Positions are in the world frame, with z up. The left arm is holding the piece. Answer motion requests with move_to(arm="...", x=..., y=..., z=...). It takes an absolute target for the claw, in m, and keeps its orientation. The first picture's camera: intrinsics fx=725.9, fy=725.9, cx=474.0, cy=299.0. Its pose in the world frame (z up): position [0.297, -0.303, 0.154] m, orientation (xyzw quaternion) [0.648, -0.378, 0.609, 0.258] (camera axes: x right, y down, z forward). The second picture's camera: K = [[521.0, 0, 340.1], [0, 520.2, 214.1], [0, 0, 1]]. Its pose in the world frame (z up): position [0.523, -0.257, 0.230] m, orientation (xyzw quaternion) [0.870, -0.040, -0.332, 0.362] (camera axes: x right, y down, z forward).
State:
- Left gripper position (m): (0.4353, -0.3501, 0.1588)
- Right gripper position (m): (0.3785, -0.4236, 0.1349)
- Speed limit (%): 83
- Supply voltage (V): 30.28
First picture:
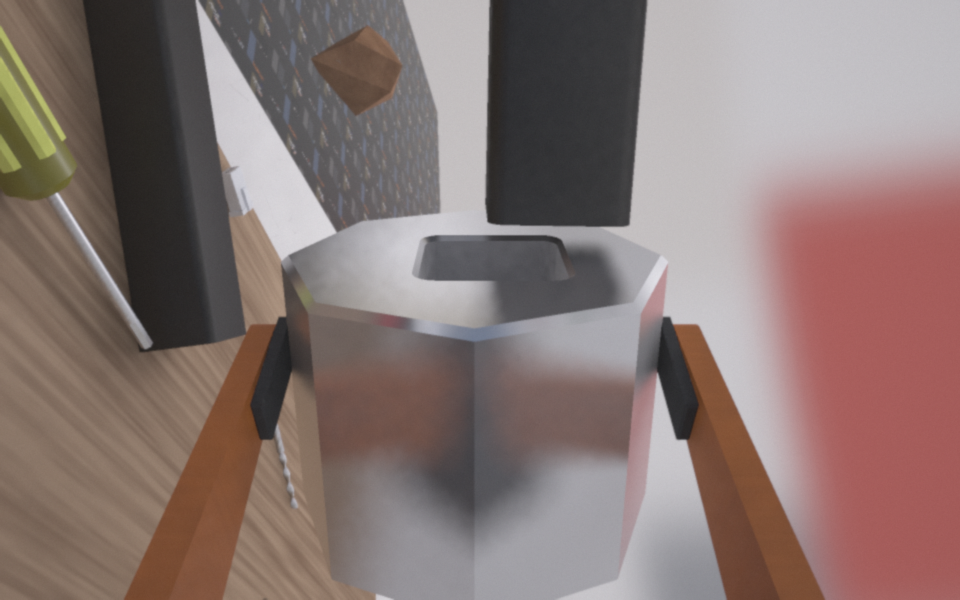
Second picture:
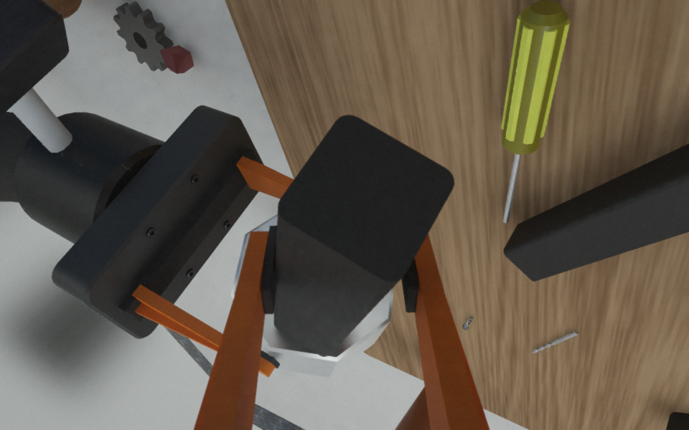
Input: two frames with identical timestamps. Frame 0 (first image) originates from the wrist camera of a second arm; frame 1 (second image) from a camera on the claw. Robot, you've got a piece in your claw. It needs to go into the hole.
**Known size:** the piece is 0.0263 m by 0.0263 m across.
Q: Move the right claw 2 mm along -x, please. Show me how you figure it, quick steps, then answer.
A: Now at (0.3785, -0.4236, 0.1349)
Move by (-0.0020, 0.0000, 0.0000)
x: 0.3785 - 0.0020 = 0.3765
y: -0.4236 + 0.0000 = -0.4236
z: 0.1349 + 0.0000 = 0.1349
=> move_to(arm="right", x=0.3765, y=-0.4236, z=0.1349)
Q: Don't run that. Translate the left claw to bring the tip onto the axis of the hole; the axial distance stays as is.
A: move_to(arm="left", x=0.4277, y=-0.3429, z=0.1476)
